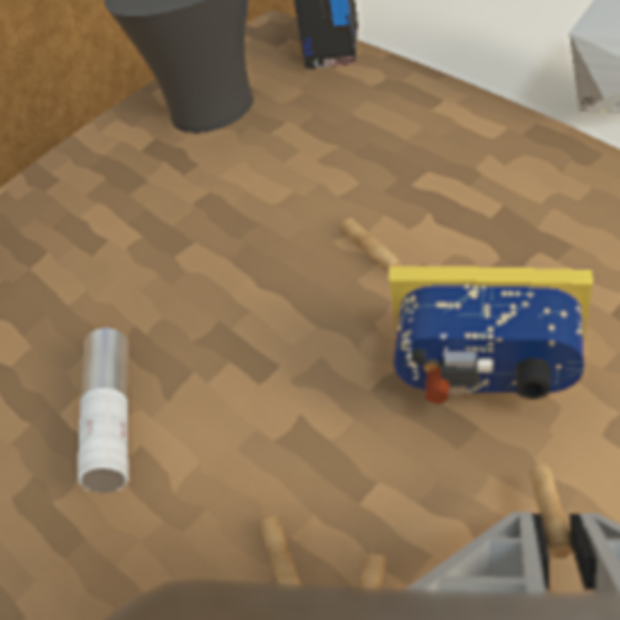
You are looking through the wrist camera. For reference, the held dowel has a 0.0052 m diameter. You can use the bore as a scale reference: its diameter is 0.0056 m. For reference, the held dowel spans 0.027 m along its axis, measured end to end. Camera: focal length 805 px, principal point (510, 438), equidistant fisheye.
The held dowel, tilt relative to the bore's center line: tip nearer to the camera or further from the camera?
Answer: Further
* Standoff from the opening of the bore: 21.7 mm
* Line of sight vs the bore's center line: 55°
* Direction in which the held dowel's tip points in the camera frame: [-0.15, -0.60, 0.79]

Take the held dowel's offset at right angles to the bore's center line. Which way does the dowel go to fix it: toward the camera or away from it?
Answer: Toward the camera, 3.5 mm.

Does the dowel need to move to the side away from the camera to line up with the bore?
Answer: No
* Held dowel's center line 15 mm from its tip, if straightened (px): (539, 528)

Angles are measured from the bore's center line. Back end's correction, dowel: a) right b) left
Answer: b

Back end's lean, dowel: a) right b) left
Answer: a
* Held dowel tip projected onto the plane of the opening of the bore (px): (539, 397)
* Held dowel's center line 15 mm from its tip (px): (551, 513)
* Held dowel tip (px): (539, 471)
